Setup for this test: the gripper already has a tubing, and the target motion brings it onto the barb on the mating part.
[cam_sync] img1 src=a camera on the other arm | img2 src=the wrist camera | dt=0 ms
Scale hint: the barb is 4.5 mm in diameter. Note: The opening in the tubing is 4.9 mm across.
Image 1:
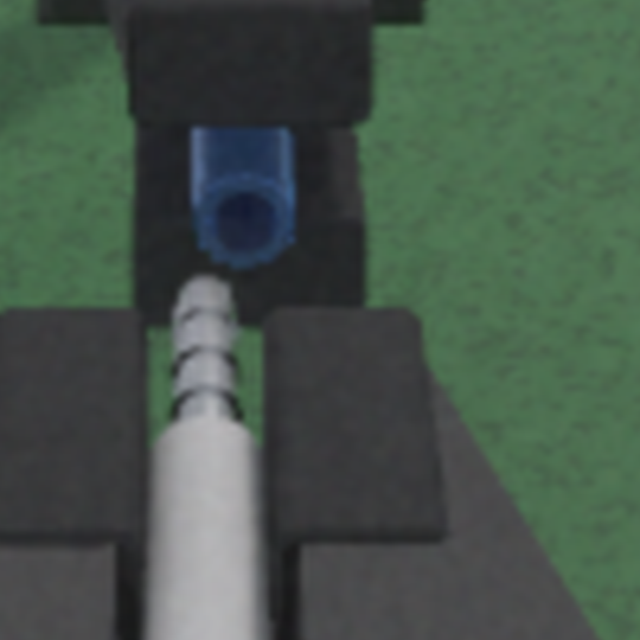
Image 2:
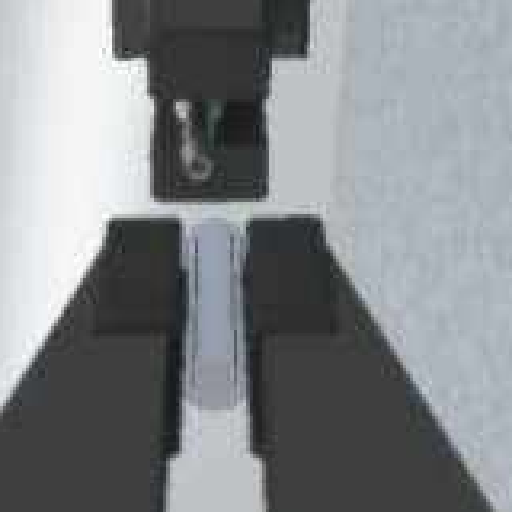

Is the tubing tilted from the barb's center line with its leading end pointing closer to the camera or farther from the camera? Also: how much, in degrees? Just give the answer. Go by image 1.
0 degrees

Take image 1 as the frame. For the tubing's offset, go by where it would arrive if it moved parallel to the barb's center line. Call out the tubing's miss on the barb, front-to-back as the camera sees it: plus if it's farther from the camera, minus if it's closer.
+2.3 mm

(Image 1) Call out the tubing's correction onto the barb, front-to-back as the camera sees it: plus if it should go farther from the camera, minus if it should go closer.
-2.3 mm

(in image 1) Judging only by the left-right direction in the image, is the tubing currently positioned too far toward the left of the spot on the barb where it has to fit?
No

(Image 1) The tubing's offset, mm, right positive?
2.7 mm
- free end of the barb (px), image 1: (205, 301)
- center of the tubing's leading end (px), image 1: (243, 223)
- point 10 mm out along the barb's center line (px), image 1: (204, 232)
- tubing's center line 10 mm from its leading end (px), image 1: (241, 162)
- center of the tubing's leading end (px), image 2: (214, 241)
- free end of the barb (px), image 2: (198, 167)
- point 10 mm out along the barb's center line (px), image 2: (197, 201)
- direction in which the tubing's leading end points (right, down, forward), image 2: [0.00, -0.56, 0.83]
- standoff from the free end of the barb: 15.7 mm
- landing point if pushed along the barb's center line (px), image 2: (214, 185)
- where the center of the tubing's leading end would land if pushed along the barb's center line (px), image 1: (246, 330)
